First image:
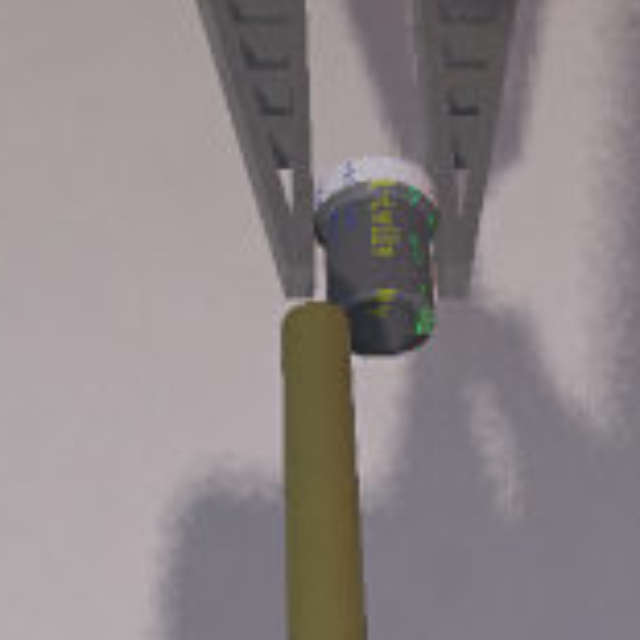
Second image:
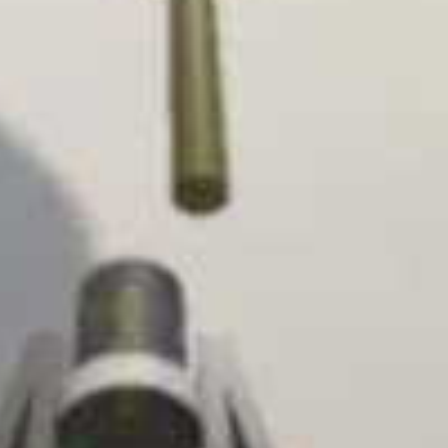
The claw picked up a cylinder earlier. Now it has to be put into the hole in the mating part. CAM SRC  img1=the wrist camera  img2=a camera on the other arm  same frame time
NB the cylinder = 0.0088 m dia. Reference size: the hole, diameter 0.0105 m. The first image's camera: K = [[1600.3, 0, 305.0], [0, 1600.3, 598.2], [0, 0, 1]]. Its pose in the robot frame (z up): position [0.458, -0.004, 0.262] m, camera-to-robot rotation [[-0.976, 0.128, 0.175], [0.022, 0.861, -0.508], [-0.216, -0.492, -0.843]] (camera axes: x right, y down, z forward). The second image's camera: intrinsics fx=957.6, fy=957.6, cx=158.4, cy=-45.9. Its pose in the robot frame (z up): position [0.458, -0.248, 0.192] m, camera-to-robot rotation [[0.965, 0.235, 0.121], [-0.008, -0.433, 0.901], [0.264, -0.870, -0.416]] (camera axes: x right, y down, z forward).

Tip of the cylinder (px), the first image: (315, 327)
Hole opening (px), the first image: (381, 324)
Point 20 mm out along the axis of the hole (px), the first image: (389, 444)
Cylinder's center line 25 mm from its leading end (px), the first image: (320, 466)
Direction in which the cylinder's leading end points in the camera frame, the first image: [-0.02, -0.77, 0.64]
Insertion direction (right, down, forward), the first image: [-0.03, -0.87, 0.49]
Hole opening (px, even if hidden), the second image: (131, 298)
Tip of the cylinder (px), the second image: (200, 196)
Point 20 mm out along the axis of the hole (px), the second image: (133, 205)
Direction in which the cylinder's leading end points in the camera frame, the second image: [0.00, 0.57, -0.82]
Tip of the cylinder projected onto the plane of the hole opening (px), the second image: (203, 239)
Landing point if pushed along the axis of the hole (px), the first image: (313, 273)

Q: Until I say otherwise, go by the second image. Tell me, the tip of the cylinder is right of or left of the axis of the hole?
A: Right

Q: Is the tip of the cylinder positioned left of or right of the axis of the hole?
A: Right

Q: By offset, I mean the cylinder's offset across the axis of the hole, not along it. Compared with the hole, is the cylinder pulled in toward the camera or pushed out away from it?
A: Pulled in

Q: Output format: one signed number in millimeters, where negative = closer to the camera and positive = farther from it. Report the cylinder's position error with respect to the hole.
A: -10.1

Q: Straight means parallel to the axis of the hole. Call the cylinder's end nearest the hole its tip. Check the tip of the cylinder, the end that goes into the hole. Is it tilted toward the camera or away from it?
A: Away from it

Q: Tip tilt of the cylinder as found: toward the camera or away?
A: As found, the tip is tilted 10.7° away from the camera.
